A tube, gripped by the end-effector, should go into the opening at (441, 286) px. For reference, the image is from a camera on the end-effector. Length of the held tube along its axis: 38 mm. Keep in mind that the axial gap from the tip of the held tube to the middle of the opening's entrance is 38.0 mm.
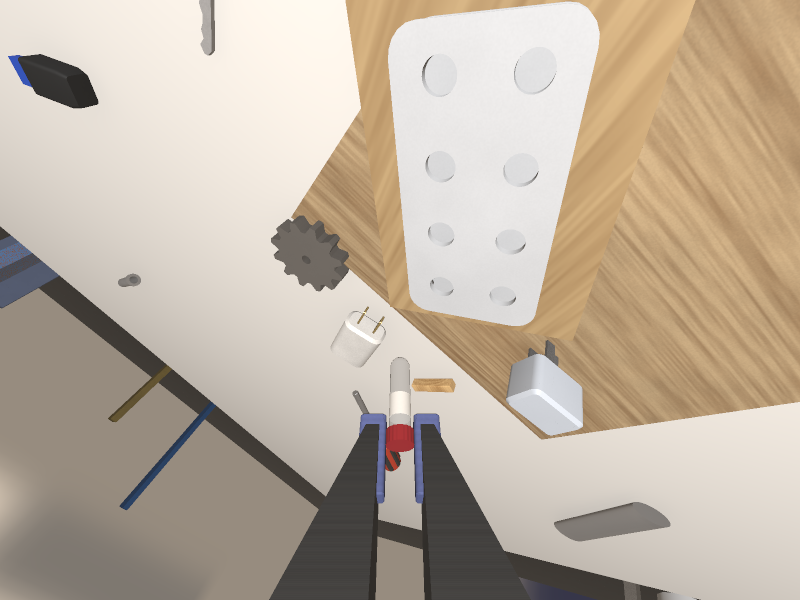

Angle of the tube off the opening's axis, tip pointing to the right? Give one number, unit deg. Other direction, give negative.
-20

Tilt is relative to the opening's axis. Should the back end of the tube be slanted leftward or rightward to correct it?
It should be slanted leftward.

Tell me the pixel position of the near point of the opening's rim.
(445, 278)

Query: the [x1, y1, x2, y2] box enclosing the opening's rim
[430, 277, 453, 296]

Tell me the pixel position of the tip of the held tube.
(400, 359)

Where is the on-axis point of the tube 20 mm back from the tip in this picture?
(400, 399)

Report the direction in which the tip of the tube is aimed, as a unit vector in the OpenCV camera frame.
[0.00, -0.68, 0.74]

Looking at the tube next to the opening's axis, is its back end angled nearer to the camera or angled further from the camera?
Nearer

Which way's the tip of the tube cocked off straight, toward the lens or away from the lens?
Away

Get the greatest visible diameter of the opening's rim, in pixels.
24

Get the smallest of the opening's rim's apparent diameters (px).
18

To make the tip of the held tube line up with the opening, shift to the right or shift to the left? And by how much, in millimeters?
3.7 mm right

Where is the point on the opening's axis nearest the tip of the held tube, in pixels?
(416, 343)

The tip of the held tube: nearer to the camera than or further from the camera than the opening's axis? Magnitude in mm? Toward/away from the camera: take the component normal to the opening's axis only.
14.9 mm further

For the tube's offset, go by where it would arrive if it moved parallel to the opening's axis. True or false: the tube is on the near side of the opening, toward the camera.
False

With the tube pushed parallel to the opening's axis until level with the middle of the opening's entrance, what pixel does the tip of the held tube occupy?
(425, 303)

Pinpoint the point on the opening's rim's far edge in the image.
(437, 294)
